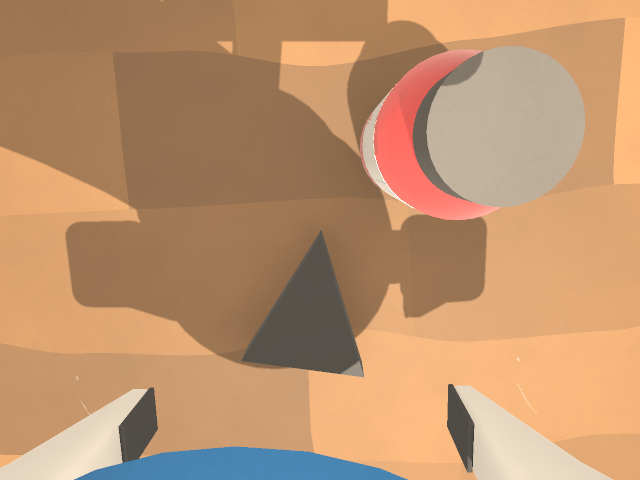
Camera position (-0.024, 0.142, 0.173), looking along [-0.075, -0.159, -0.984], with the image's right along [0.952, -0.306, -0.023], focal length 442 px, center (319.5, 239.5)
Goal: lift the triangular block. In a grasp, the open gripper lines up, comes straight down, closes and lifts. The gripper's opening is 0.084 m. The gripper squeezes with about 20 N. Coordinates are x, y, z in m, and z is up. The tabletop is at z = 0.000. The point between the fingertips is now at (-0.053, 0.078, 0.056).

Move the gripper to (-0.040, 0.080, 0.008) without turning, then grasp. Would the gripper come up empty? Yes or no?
No

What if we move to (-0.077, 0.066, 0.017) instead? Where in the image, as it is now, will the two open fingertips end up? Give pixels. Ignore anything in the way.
(148, 396) and (367, 394)

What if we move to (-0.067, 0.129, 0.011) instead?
(119, 233) and (342, 229)
